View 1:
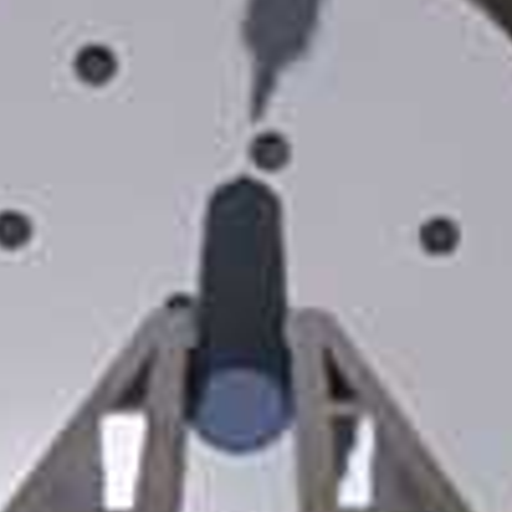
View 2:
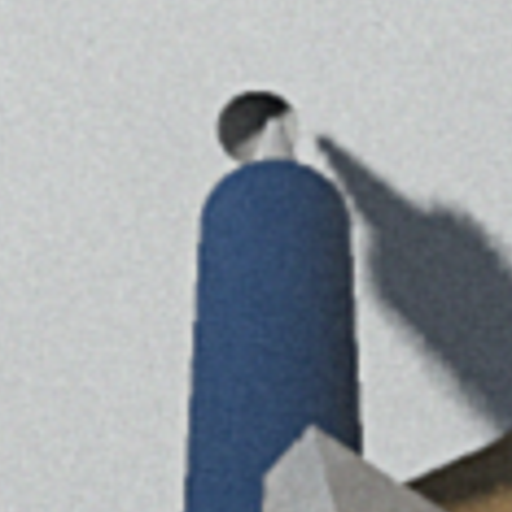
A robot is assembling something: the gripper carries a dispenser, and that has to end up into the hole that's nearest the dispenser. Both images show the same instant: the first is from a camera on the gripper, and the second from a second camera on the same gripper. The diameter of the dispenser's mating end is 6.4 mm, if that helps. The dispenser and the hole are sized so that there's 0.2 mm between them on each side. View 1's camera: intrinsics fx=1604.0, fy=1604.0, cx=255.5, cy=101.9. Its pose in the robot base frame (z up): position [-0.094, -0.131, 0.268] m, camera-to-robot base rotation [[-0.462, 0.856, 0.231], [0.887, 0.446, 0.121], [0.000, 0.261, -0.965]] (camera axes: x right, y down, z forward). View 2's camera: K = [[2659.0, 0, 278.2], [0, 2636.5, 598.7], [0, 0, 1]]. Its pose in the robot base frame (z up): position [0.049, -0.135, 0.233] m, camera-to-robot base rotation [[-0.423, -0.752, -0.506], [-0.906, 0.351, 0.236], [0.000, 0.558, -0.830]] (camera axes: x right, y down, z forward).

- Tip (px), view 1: [244, 174]
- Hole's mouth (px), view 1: [269, 151]
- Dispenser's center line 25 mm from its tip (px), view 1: [243, 230]
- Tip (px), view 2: [275, 125]
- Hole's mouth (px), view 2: [258, 129]
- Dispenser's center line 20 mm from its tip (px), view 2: [275, 237]
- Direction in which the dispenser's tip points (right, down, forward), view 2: [0.00, -0.56, 0.83]
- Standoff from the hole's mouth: 7.9 mm
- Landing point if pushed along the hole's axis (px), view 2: [275, 86]
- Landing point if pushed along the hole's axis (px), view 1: [244, 159]
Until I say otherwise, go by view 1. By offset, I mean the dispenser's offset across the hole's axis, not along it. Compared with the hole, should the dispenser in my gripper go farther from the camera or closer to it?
It should go closer to the camera.
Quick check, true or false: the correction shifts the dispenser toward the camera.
True
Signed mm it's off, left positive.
3.9 mm
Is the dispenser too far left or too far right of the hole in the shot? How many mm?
Left, 3.9 mm
